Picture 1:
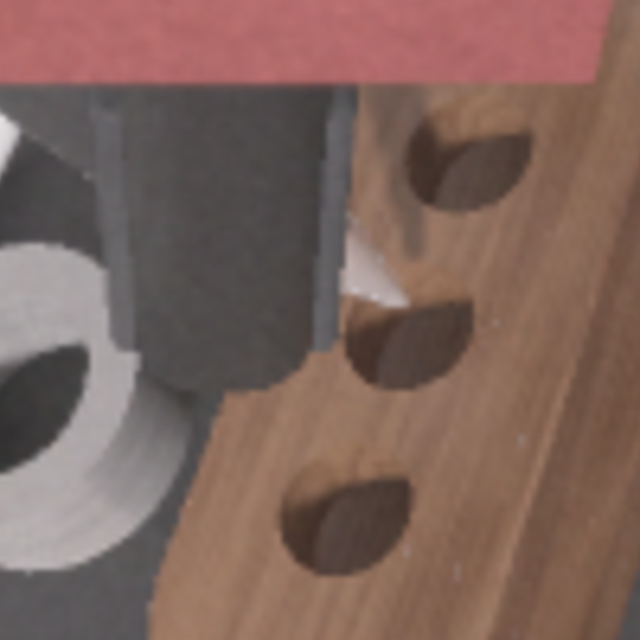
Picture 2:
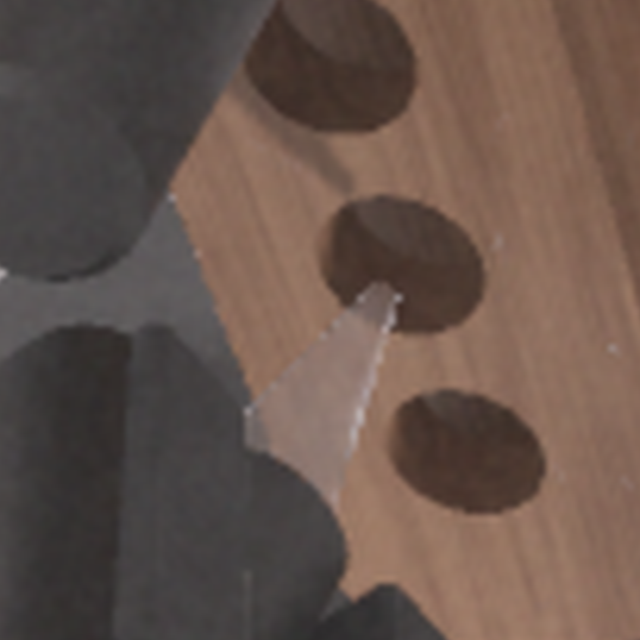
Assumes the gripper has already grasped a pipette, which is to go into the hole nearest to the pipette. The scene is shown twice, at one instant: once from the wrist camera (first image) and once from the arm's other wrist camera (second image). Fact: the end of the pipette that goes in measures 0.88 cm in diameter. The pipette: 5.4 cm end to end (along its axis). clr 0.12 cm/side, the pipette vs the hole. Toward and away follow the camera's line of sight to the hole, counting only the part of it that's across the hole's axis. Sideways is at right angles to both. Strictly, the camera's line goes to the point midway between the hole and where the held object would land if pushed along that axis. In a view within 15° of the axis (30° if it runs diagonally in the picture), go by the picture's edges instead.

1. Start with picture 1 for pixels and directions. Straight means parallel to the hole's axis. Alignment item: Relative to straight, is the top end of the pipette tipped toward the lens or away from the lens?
The top end is tipped 5° away from the lens.

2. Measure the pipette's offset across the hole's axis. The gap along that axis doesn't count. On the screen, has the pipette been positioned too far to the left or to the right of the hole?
It has been positioned too far to the right.

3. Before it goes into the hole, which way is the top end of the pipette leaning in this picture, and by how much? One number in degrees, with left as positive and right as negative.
8°

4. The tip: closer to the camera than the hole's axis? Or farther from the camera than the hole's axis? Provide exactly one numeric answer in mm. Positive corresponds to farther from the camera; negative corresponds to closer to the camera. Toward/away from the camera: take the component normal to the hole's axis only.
0.2
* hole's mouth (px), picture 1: (408, 326)
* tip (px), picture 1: (398, 297)
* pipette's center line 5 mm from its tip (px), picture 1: (365, 272)
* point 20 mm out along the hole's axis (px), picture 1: (312, 215)
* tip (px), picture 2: (384, 293)
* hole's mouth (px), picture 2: (400, 266)
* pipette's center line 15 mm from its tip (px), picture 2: (284, 462)
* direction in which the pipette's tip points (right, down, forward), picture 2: [0.43, -0.66, 0.61]
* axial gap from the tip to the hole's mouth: 3.8 mm
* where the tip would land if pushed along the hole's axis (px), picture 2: (400, 256)
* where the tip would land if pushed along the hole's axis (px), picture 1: (415, 317)
